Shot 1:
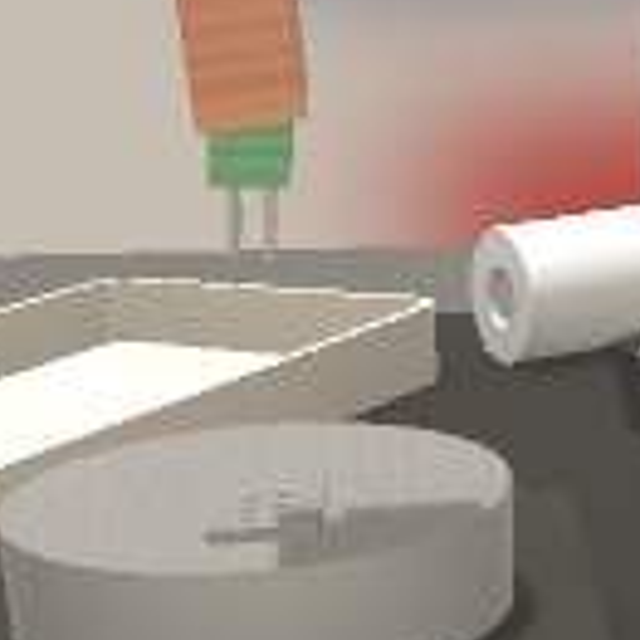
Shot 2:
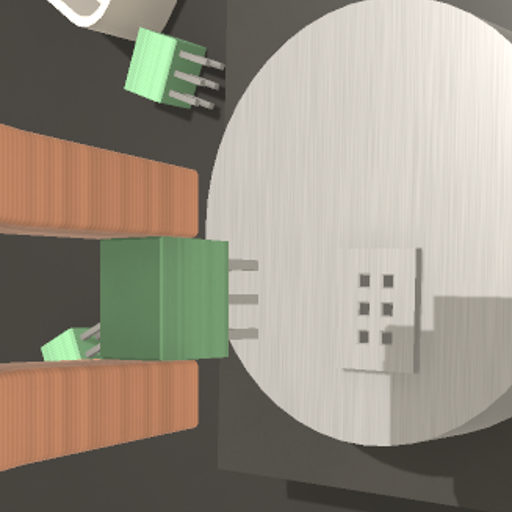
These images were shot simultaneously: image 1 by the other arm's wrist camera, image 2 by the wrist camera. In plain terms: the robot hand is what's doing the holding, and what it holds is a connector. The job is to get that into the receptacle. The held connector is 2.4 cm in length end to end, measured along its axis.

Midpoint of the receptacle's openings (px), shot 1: (266, 506)
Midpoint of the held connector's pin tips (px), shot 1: (252, 250)
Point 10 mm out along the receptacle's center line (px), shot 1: (260, 440)
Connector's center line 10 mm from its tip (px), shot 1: (251, 176)
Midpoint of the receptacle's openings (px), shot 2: (375, 309)
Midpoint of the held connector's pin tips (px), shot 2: (240, 299)
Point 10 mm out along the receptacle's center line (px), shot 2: (341, 309)
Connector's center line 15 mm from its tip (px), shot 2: (175, 299)
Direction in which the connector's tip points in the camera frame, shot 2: [0.53, 0.00, 0.85]
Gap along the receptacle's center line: 36.9 mm
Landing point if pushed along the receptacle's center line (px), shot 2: (379, 300)
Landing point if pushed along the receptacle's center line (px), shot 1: (272, 502)
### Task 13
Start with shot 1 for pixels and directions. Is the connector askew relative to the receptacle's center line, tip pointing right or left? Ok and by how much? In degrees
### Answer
4 degrees left
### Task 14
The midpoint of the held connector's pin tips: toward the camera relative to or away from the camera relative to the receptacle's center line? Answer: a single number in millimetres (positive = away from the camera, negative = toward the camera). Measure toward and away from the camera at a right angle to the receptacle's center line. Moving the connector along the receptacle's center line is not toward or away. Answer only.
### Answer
1.5
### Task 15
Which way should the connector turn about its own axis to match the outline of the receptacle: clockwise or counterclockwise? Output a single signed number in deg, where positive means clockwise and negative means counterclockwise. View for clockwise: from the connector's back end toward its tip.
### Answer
2
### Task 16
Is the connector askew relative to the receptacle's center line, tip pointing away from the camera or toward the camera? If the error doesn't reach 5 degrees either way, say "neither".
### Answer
neither
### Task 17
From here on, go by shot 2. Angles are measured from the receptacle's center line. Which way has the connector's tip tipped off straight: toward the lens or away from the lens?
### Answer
Away from the lens, by 4°.
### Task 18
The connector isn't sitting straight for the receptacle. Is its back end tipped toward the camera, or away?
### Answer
Toward
